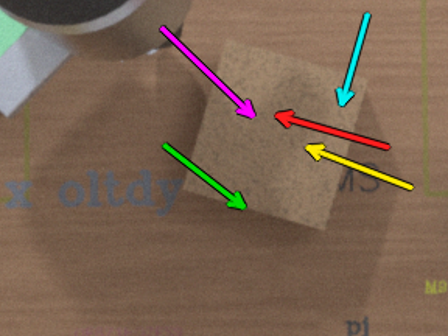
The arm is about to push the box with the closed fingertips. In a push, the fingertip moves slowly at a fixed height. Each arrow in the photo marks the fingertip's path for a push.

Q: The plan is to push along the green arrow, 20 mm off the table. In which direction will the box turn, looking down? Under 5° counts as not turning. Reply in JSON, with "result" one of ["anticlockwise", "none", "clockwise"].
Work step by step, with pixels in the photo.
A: The push goes from (165, 145) to (243, 206).
In the photo, it goes mostly right.
The center of mass is at (278, 137).
The push's line passes below the center of mass.
Pushing right, below the center of mass, turns it counterclockwise.
Answer: {"result": "anticlockwise"}
